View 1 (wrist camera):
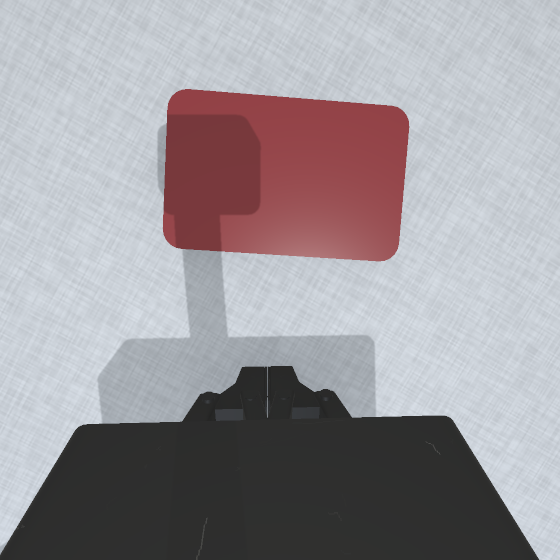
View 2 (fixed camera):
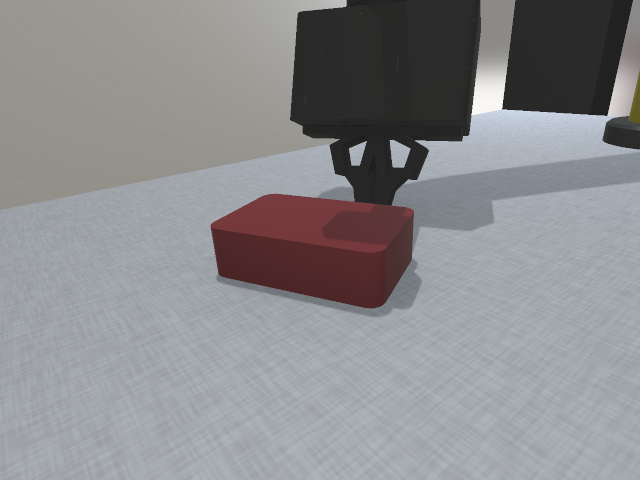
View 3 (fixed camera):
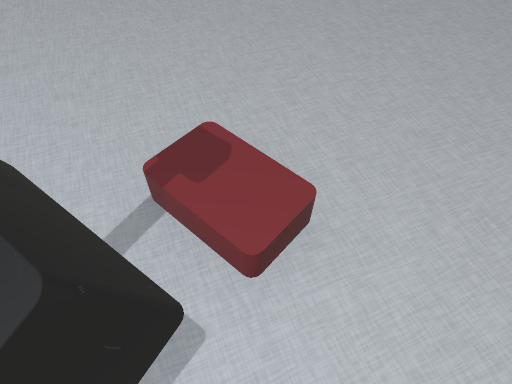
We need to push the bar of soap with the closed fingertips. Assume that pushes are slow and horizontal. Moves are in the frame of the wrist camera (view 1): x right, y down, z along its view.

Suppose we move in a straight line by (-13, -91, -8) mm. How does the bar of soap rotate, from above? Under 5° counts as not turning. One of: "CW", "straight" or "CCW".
CW

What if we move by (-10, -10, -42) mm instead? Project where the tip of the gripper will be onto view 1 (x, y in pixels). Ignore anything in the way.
(230, 381)

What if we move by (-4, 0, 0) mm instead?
(258, 378)
